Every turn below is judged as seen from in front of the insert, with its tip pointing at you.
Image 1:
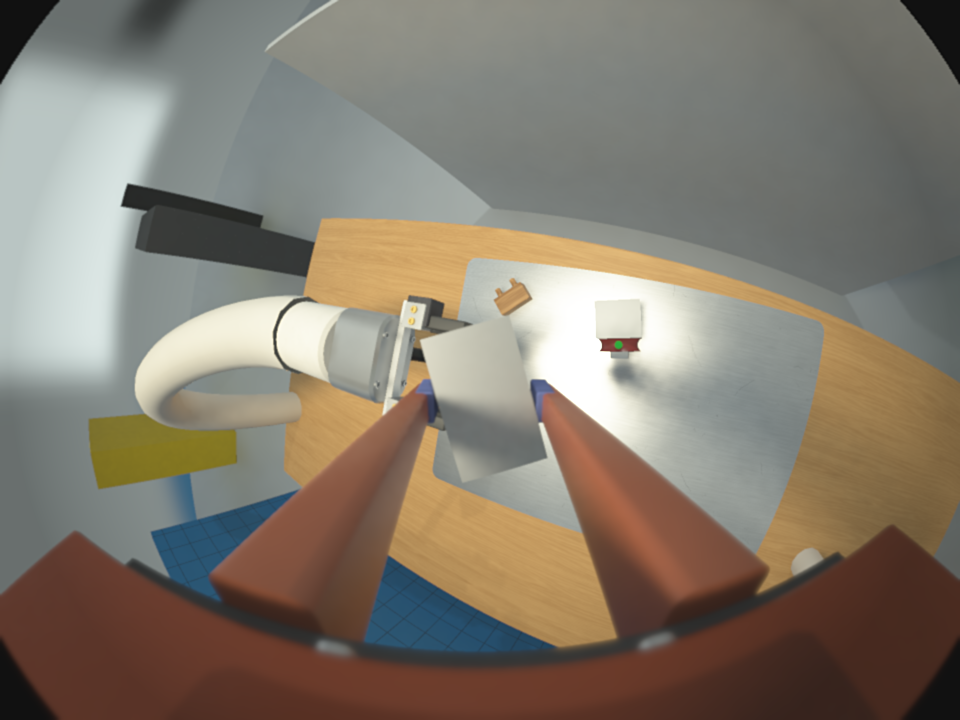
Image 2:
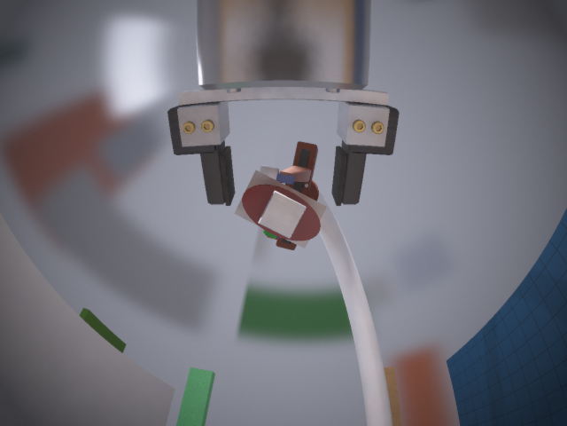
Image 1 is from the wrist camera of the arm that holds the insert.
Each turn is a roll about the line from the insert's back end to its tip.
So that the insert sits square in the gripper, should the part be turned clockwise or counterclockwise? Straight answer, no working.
counterclockwise
